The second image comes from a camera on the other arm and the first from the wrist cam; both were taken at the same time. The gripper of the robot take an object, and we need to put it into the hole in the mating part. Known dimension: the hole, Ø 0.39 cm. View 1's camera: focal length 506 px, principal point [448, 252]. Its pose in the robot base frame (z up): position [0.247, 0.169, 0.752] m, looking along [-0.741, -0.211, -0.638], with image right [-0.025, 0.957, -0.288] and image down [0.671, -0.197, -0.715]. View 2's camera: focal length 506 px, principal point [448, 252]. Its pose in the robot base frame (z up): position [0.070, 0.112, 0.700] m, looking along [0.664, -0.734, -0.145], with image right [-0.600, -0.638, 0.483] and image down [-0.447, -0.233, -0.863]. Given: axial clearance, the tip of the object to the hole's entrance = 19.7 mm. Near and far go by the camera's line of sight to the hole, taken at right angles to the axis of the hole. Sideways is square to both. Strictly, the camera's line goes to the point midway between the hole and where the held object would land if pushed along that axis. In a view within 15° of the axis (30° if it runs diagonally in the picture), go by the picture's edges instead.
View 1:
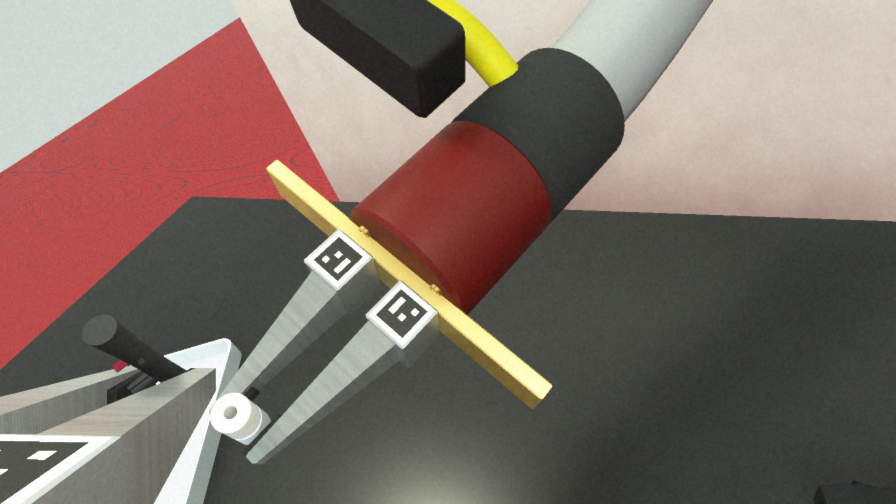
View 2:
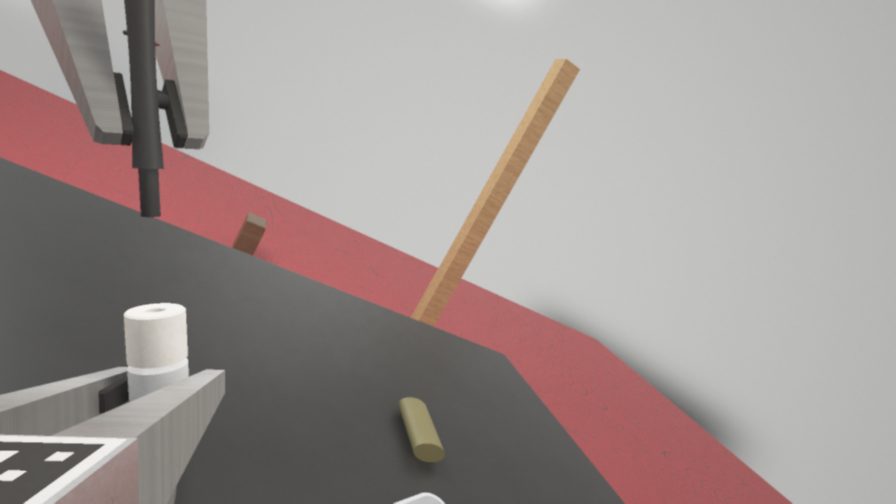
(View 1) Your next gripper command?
It's lined up and straight, so guide it straight in.
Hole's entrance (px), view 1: [230, 412]
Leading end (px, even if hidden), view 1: [204, 395]
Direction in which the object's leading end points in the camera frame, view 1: [-0.04, 0.49, 0.87]
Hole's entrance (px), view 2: [155, 310]
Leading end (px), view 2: [150, 216]
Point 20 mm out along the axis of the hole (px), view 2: [150, 214]
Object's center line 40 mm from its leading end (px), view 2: [139, 8]
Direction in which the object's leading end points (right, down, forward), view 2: [-0.04, 0.99, 0.15]
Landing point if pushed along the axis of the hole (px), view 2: [155, 310]
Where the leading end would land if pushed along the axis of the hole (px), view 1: [229, 412]

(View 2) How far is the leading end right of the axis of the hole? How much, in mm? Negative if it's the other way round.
0.1

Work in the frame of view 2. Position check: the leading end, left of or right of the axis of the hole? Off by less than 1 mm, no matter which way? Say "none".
none
